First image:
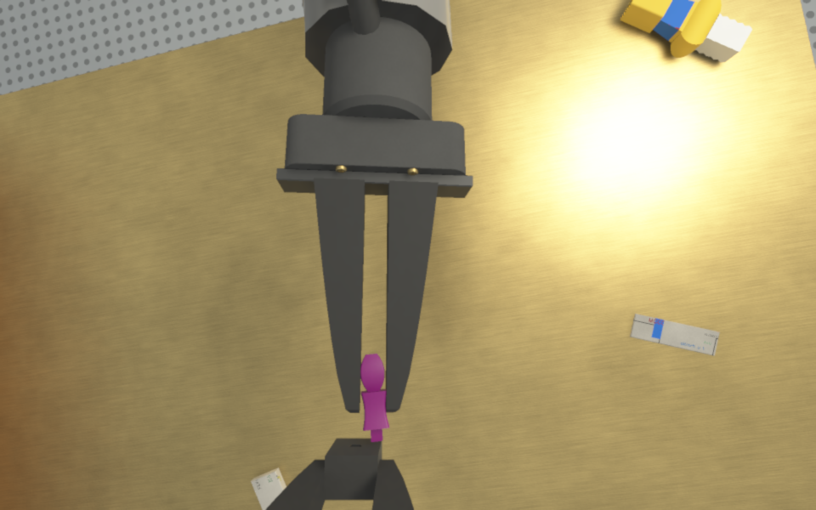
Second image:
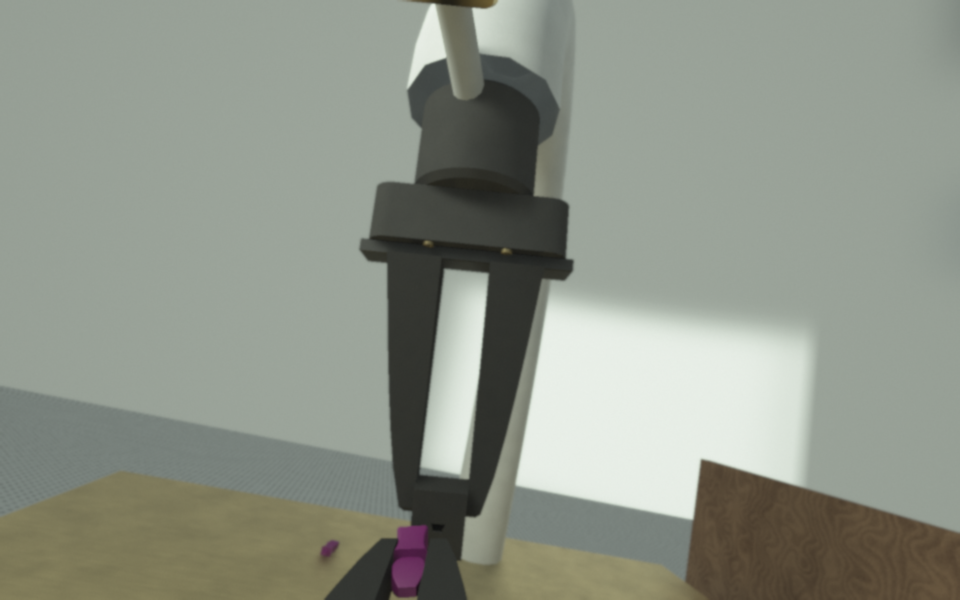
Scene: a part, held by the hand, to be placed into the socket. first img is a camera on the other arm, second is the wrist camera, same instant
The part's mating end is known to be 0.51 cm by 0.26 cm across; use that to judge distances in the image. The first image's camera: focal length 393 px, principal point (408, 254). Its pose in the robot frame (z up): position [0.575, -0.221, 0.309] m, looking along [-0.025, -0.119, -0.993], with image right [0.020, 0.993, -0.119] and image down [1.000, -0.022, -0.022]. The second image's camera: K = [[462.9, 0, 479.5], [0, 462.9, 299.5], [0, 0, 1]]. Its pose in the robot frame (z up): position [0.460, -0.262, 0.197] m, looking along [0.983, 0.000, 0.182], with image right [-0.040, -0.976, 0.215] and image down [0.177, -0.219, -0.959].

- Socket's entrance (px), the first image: (355, 445)
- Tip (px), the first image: (377, 440)
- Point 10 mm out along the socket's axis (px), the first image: (356, 420)
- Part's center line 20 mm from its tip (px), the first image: (373, 392)
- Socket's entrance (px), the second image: (437, 528)
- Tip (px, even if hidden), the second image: (413, 530)
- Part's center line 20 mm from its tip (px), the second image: (410, 560)
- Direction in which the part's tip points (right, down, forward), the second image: [-0.09, -0.02, 1.00]
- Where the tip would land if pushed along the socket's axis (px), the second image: (414, 528)
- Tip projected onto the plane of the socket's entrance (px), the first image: (377, 444)
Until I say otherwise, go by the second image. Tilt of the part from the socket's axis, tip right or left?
Left
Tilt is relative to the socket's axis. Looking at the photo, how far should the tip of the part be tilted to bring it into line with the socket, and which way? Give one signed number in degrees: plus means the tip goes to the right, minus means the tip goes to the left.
5°
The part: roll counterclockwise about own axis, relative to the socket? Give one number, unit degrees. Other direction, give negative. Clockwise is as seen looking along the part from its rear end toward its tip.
5
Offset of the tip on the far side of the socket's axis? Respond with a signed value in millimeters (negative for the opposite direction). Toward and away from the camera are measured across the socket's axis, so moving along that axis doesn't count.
2.3
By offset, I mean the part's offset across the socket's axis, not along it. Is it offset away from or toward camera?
Away
